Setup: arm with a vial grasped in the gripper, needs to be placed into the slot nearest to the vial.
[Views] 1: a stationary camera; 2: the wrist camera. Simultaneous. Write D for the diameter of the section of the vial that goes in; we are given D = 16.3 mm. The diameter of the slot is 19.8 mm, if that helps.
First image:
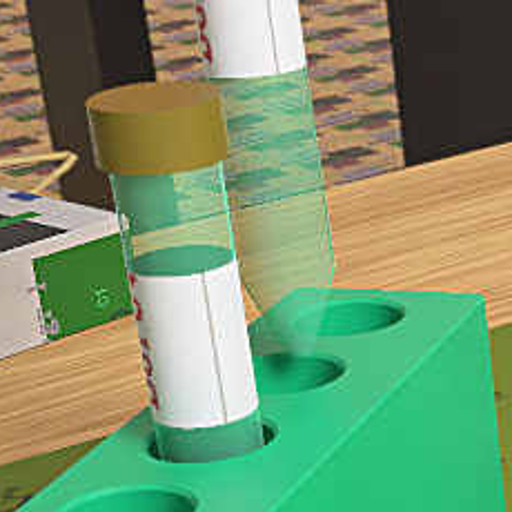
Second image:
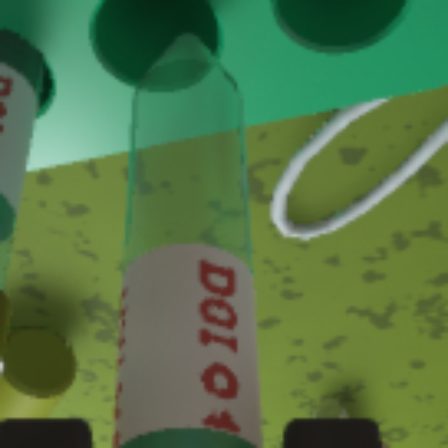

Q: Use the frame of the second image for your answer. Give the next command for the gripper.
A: Swing the vial's tail end 2 degrees left and 3 degrees to the far side, pivoting on its leading end. Move the vial 4.9 mm left. Then guide it straight in.
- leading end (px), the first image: (300, 354)
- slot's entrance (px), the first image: (283, 372)
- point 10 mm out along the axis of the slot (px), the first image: (275, 317)
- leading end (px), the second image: (187, 45)
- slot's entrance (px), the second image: (156, 38)
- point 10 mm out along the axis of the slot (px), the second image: (152, 82)
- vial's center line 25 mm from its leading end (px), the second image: (187, 156)
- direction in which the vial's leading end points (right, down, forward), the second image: [0.00, -0.84, 0.55]
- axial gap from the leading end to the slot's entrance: 1.6 mm
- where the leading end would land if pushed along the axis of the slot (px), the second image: (188, 38)
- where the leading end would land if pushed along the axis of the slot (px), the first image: (301, 363)

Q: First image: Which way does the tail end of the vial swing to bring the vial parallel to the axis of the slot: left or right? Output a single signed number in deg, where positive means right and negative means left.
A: 1

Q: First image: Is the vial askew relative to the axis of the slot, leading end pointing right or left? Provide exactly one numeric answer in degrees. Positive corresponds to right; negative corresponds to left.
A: 1
